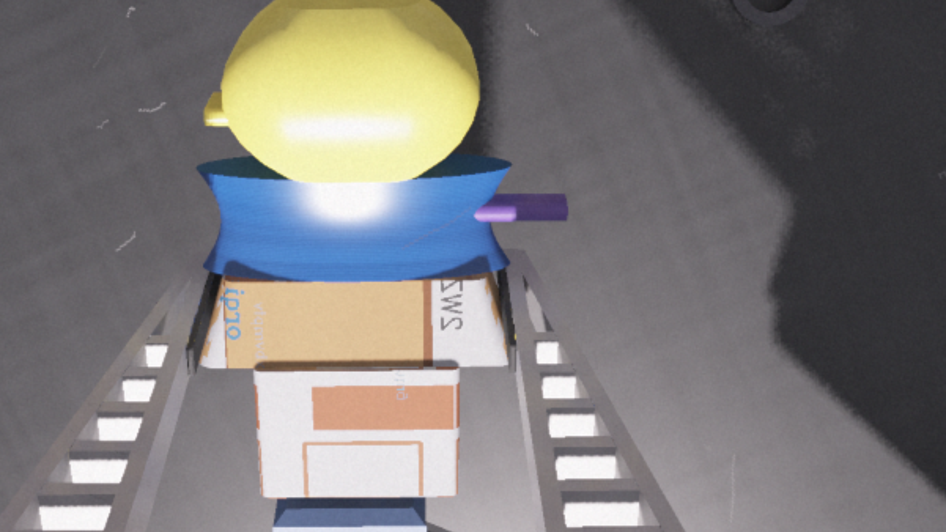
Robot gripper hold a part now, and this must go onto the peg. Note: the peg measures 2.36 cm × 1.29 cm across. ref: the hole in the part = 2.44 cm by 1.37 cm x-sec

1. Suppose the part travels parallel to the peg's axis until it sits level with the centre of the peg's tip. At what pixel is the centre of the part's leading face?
(362, 490)
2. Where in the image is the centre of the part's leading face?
(361, 465)
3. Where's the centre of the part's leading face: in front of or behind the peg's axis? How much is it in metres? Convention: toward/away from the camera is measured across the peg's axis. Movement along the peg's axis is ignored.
0.0001 m behind
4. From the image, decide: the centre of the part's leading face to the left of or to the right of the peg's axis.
Right
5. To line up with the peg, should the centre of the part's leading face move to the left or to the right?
Left
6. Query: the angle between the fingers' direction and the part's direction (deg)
94
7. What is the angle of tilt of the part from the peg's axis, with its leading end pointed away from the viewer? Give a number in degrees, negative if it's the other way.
-4
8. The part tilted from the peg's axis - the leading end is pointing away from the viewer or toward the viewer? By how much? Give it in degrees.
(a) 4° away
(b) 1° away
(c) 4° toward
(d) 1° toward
c
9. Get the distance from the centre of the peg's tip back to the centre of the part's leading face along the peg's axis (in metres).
0.0048
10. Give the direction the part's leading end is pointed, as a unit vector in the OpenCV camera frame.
[0.01, 0.94, 0.35]
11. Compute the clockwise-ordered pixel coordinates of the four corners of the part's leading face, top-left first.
(272, 435), (455, 434), (459, 497), (259, 499)
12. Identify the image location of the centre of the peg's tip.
(350, 491)
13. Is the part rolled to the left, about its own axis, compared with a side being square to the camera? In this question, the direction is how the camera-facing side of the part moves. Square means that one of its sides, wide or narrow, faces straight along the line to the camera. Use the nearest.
Yes
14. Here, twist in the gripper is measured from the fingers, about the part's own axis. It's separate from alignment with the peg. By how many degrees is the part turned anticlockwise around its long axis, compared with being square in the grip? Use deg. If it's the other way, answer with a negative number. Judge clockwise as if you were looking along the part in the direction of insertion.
0
